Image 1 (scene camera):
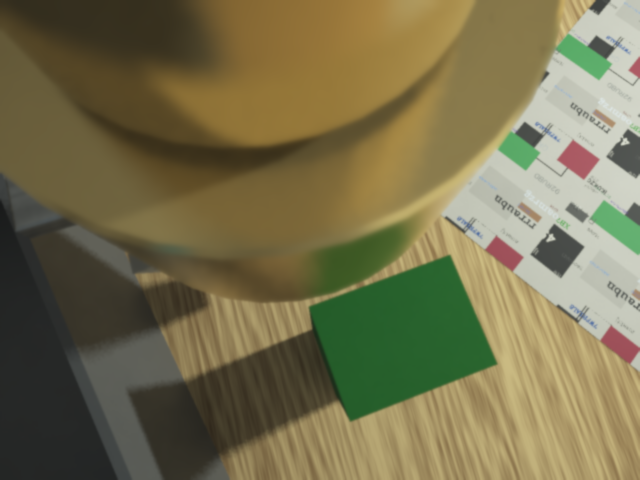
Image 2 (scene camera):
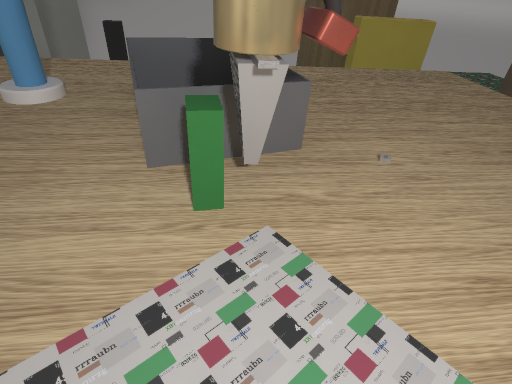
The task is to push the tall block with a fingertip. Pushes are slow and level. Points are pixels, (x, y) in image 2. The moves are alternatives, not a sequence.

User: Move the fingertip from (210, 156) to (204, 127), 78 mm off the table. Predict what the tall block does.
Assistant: It starts to tip over.

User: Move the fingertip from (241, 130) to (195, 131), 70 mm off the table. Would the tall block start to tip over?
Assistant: Yes
